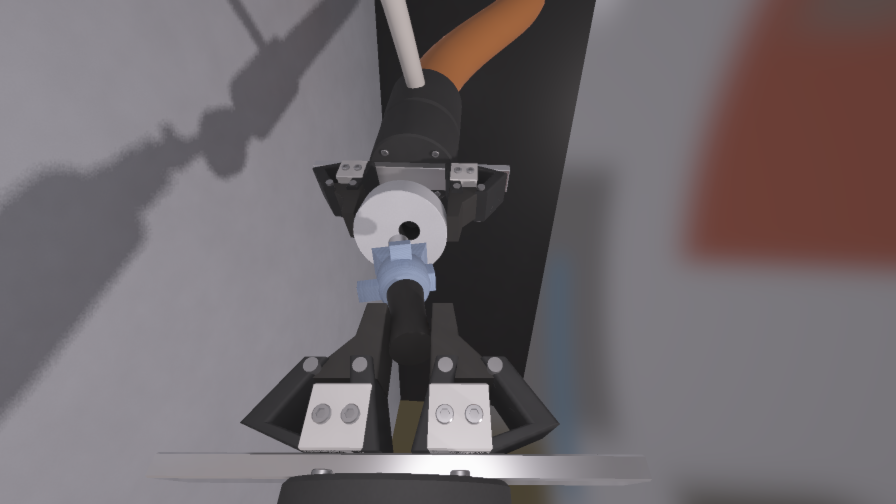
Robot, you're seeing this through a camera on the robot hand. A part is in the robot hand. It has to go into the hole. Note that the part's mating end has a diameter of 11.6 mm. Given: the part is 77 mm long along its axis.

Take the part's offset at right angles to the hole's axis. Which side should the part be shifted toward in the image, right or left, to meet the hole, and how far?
Right, 4.0 mm
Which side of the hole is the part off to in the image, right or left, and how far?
Left, 4.0 mm
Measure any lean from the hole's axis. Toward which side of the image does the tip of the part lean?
Left
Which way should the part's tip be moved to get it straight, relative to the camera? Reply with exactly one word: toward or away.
toward
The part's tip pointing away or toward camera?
away
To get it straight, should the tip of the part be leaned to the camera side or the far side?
Lean it 5° to the camera side.
